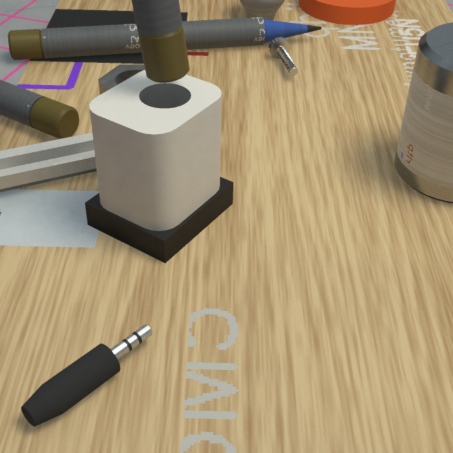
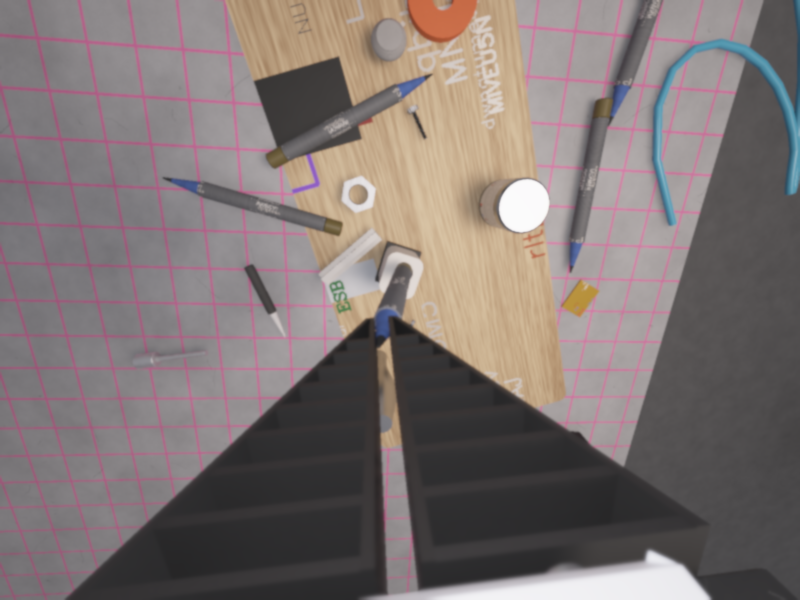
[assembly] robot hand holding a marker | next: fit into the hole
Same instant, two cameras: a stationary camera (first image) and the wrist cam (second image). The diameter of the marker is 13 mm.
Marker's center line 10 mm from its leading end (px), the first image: (162, 42)
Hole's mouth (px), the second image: (403, 273)
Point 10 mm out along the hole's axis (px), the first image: (164, 64)
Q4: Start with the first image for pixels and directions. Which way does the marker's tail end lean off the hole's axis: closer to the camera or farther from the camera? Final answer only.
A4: Farther
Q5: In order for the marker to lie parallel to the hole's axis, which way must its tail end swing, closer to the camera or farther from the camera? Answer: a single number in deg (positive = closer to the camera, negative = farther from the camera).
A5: +4.4
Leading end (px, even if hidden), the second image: (403, 270)
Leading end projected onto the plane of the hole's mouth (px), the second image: (403, 268)
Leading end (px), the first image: (168, 74)
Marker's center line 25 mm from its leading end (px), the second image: (401, 276)
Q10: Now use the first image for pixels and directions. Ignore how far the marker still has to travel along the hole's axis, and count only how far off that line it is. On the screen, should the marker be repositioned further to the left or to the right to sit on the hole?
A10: It should be repositioned further to the left.
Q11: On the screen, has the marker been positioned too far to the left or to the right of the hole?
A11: It has been positioned too far to the right.
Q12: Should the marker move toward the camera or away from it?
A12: toward
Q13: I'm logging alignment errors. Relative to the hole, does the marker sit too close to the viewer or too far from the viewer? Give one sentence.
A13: It sits too far from the viewer.
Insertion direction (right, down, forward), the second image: [-0.07, -0.30, 0.95]
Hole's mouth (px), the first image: (165, 95)
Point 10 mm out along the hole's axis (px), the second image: (404, 276)
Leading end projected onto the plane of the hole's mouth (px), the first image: (169, 89)
